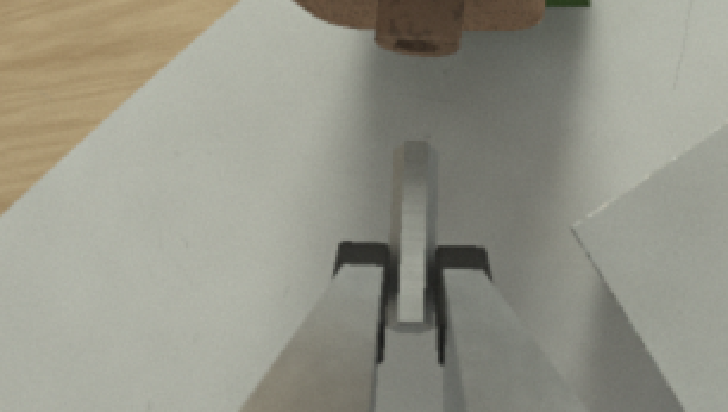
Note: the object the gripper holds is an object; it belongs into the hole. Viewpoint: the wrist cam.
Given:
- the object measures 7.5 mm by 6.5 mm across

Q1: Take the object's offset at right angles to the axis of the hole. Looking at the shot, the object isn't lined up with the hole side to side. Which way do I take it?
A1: Left
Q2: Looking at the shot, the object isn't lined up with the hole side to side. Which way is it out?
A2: Right
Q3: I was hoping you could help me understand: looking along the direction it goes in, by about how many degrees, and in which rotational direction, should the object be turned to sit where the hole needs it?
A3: 19° counterclockwise
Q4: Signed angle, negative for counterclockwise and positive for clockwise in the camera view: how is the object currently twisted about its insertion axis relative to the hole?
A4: 19°
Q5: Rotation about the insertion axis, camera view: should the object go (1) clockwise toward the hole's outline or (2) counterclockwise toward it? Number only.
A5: 2
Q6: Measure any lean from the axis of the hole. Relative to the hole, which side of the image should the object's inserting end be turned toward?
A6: Right
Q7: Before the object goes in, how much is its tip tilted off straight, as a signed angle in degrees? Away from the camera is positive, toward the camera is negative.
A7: +17°
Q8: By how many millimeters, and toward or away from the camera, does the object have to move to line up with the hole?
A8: 4.4 mm toward the camera.
